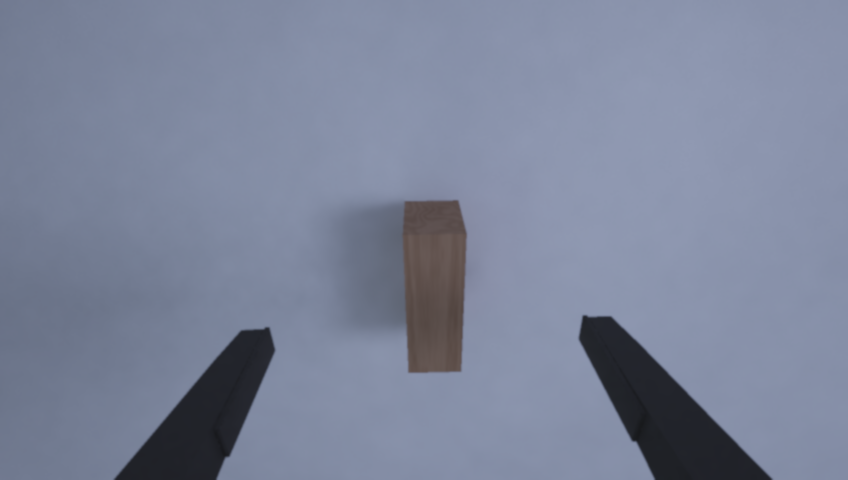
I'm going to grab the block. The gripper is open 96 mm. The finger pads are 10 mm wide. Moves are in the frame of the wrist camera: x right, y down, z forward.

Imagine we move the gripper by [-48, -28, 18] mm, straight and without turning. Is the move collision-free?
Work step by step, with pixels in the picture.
Path of the gripper's tip: [426, 332] to [290, 242]
Height above the table: 45 mm to 15 mm
After 43 mm, a finger hits the block at [464, 255].
Answer: No
